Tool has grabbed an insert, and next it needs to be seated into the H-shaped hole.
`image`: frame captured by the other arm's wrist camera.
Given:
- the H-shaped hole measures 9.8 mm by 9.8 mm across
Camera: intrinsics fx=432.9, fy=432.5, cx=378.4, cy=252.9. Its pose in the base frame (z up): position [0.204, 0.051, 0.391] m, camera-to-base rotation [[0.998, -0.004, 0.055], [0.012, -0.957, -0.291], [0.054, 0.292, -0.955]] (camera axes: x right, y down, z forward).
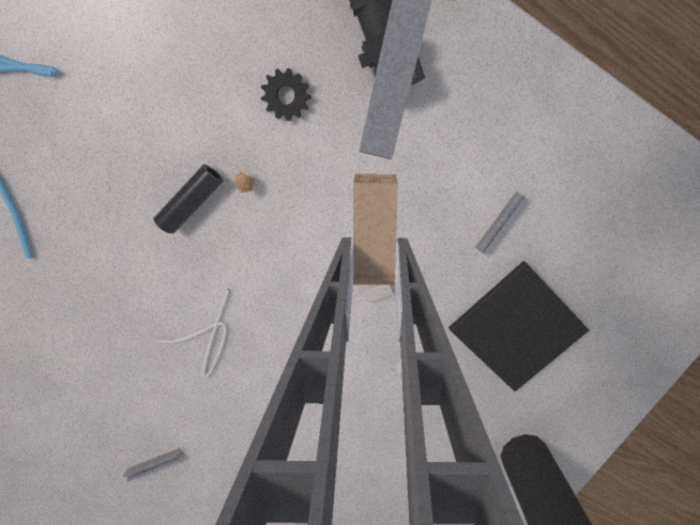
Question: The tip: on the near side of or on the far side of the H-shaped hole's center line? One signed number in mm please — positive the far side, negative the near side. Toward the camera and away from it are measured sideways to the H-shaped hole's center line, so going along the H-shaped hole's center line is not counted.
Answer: -4

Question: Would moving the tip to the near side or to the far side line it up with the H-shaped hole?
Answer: far side

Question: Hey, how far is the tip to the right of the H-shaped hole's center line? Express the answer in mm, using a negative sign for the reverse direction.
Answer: 0

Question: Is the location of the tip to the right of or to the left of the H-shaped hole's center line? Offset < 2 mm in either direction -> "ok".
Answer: ok

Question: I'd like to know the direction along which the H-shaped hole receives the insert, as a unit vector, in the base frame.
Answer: [0.00, -1.00, -0.09]

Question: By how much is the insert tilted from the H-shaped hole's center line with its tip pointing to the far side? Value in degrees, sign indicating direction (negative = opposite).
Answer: -0.3

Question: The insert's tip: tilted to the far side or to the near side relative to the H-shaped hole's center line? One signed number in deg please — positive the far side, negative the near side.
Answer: -0.3

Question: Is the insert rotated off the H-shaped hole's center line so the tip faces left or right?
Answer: left

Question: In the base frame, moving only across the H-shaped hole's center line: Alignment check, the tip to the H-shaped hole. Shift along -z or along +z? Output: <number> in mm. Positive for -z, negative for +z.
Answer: 4

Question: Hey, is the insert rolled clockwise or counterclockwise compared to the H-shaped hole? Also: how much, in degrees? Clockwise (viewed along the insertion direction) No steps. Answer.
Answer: 0.0 deg
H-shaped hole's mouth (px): (375, 178)
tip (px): (375, 153)
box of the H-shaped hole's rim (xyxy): [359, 174, 392, 182]
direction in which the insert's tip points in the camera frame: [-0.24, 0.90, 0.36]
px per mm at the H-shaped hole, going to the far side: 0.7
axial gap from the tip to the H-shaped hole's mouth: 8 mm
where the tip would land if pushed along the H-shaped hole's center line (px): (374, 181)
